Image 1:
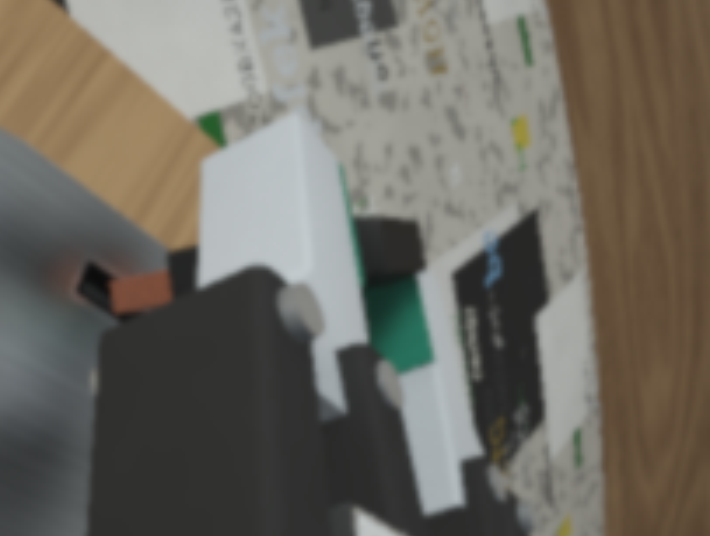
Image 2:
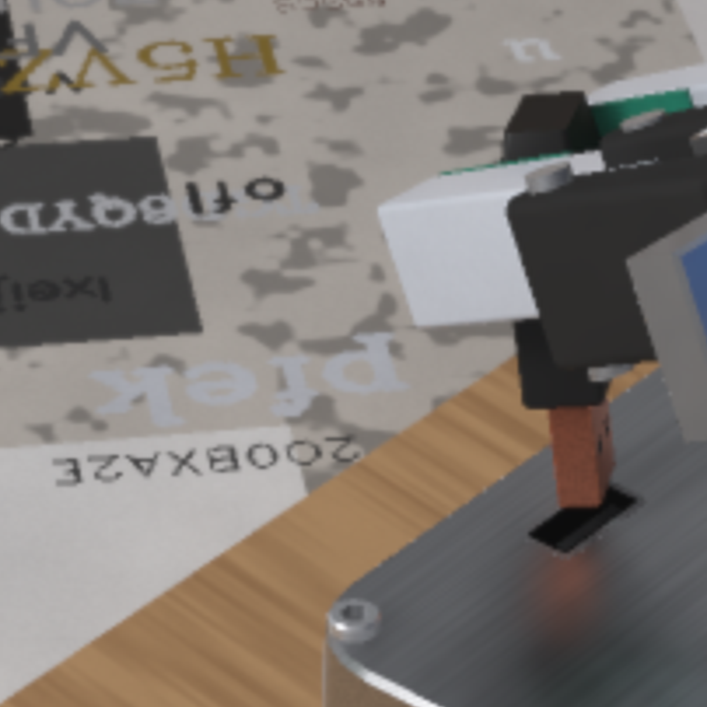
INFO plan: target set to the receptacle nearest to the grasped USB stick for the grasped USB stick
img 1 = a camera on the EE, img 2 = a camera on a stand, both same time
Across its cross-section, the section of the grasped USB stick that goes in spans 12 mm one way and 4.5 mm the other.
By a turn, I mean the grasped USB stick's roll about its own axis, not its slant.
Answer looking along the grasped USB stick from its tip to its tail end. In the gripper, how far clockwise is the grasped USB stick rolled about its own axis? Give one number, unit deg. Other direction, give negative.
30
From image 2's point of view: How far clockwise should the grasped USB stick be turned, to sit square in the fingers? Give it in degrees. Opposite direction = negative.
30
